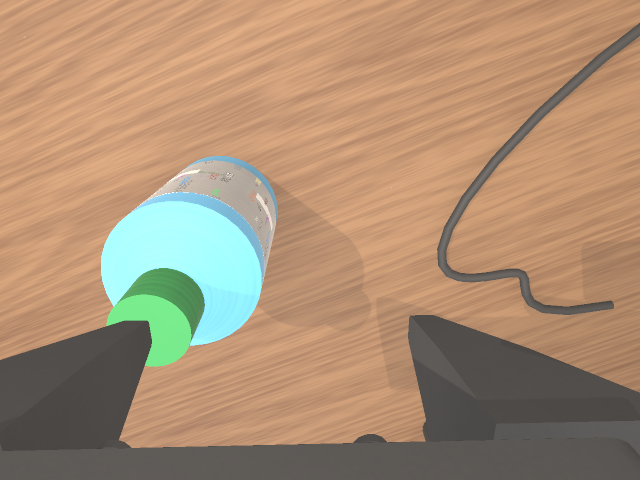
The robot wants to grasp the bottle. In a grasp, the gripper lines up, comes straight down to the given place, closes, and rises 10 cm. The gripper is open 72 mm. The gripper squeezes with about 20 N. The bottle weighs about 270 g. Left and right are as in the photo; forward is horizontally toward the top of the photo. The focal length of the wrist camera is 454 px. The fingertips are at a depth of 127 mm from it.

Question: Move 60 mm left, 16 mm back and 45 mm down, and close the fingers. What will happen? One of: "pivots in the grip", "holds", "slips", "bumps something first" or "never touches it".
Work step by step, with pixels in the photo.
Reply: Open fingertips: [36, 304] and [225, 301]
Their height above the table: 116 mm
Way in: clear.
The fingers overlap it by 22 mm from their tips.
Width at the pads: 30 mm
Once gripped, the pads press on it about 25° from head-on.
Weight: about 270 g
Center of mass: [203, 242], 1 mm horizontally from the middle of where it's gripped
The pads can hold that.
Answer: holds
